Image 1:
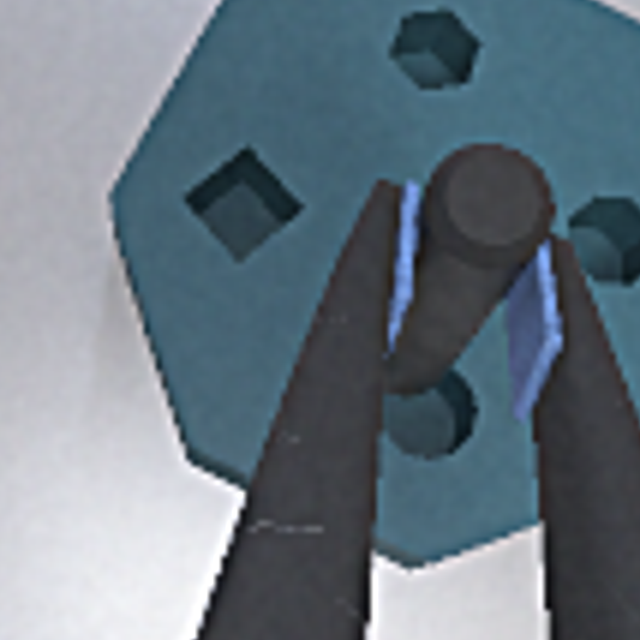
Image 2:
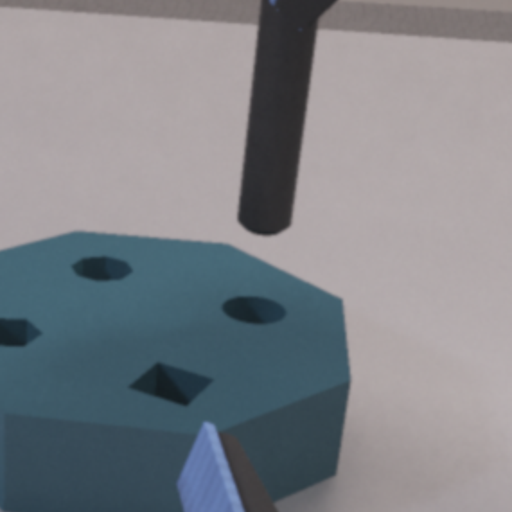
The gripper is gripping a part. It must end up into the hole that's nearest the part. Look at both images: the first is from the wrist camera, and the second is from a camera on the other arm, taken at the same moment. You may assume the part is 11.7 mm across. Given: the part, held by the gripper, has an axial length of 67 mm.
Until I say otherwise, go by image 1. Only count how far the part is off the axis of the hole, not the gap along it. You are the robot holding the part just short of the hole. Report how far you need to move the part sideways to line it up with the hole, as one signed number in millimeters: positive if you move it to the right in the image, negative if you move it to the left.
+7.2 mm

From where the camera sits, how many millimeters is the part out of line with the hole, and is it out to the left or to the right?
7.2 mm, to the left

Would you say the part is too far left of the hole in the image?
Yes

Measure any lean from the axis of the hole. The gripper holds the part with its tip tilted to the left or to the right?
The tip is tilted to the right.

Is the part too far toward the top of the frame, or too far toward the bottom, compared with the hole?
Too far toward the top
